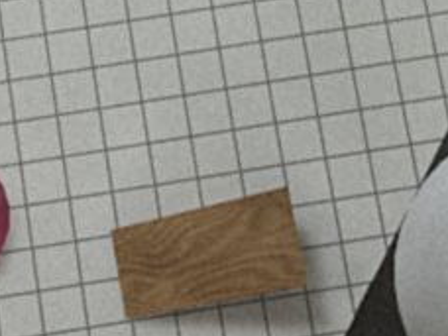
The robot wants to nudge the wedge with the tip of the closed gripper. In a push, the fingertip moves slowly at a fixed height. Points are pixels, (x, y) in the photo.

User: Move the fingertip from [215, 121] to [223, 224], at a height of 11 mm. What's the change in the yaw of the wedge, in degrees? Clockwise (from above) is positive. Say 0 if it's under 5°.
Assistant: 0
